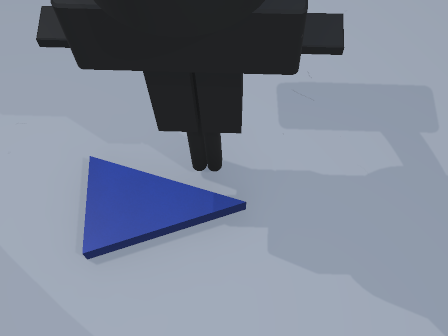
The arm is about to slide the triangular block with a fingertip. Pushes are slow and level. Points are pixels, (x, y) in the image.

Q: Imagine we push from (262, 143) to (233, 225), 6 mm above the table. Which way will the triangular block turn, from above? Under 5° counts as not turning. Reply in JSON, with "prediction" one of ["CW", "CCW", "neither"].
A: {"prediction": "CW"}
